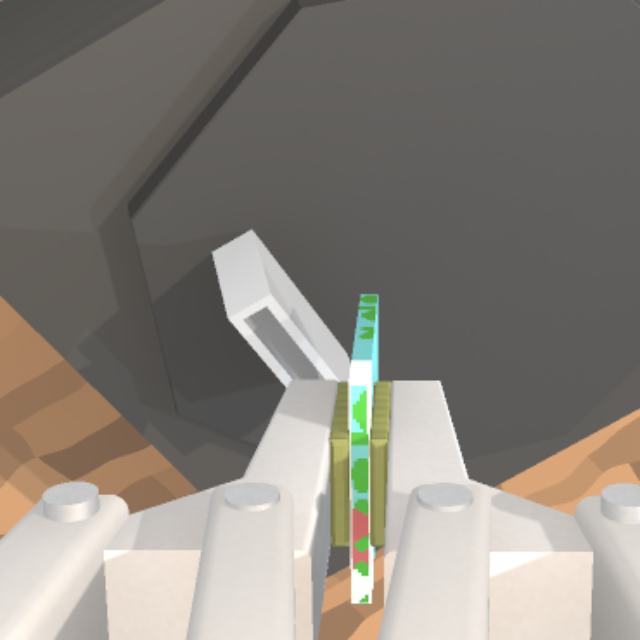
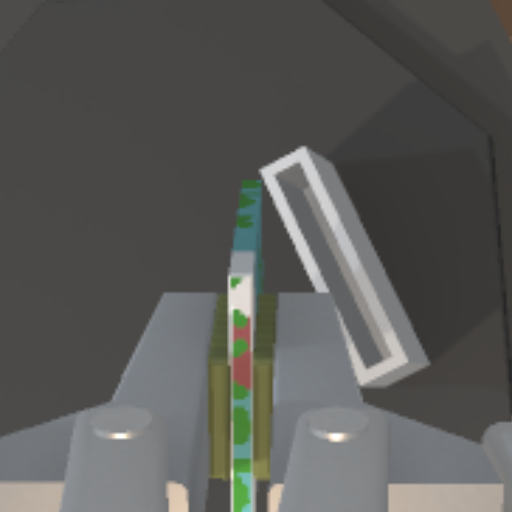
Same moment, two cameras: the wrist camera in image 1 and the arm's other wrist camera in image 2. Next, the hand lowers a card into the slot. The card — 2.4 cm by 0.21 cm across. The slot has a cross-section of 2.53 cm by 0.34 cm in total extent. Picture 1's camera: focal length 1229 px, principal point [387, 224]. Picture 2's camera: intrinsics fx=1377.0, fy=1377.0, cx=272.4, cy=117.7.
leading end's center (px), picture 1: [369, 385]
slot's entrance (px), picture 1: [302, 371]
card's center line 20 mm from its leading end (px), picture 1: [364, 448]
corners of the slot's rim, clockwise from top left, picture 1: [242, 319], [266, 306], [357, 419], [335, 431]
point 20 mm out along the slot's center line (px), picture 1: [336, 485]
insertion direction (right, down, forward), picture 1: [-0.25, -0.58, 0.78]
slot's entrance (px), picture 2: [331, 263]
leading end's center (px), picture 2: [253, 282]
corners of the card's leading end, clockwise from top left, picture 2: [242, 178], [261, 178], [263, 381], [244, 381]
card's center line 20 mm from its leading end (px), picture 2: [246, 351]
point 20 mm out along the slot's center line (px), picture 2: [284, 245]
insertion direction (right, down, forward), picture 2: [0.28, 0.19, 0.94]
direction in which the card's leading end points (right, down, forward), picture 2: [0.02, -0.22, 0.97]
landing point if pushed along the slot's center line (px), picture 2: [271, 286]
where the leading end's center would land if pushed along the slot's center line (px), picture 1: [356, 347]

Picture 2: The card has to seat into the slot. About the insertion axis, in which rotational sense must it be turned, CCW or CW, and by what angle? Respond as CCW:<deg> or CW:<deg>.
CCW:29

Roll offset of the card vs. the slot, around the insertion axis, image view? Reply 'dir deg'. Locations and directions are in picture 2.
cw 29

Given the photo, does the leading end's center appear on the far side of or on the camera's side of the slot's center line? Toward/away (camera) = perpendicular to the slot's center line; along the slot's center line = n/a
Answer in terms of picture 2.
far side

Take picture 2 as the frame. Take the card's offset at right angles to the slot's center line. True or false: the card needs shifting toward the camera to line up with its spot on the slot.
True

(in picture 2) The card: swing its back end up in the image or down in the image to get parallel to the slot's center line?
up

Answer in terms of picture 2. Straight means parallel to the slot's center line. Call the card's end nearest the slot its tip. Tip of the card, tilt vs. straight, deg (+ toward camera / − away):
-22°

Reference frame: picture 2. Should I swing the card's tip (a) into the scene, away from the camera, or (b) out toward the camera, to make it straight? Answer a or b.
b

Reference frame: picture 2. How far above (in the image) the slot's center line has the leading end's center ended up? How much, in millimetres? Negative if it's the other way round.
-5

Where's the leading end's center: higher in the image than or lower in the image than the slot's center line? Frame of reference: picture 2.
lower
